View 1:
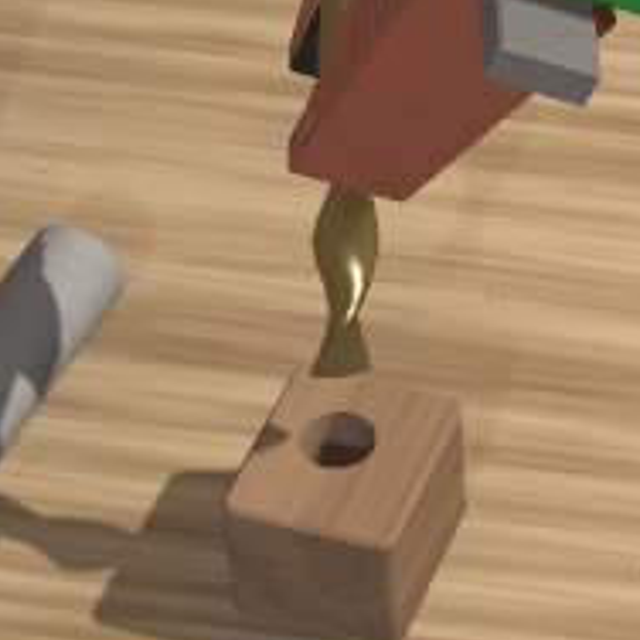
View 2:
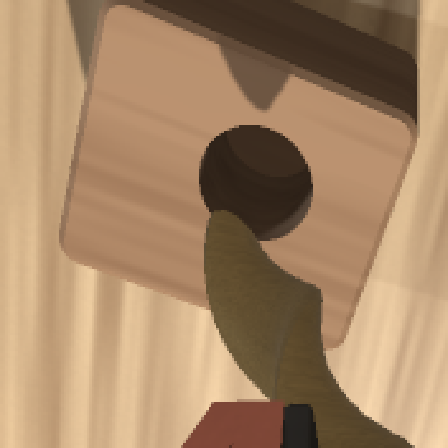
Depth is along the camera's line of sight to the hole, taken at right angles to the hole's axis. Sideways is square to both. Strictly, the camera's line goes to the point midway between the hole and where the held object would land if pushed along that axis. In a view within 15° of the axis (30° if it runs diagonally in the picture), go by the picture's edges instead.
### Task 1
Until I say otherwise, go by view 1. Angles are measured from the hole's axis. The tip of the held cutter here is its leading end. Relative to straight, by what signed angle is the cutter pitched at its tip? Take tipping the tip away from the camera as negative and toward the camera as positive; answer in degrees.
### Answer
+20°
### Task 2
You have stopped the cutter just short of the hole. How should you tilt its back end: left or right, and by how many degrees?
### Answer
Left, 6°
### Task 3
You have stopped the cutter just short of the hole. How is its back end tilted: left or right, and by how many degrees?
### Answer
Right, 6°
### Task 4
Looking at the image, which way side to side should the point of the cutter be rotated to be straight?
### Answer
Right
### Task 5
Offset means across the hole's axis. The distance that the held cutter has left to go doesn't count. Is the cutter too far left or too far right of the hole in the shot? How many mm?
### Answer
Right, 1.3 mm
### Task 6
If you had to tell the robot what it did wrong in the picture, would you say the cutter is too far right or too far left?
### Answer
I'd say it's too far right.
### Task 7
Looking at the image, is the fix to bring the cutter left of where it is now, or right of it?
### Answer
The fix is to bring it left.
